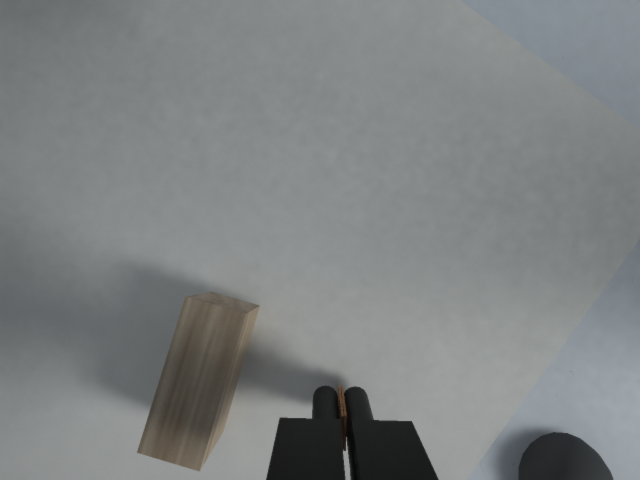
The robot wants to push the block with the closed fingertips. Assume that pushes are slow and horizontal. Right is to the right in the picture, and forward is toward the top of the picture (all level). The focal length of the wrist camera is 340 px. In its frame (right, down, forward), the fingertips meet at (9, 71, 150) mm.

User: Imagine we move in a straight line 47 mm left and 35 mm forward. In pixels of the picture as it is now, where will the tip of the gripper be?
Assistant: (235, 319)

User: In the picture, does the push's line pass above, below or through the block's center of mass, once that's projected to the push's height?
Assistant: Above it

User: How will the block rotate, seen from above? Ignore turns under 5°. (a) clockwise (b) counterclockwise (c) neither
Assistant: b
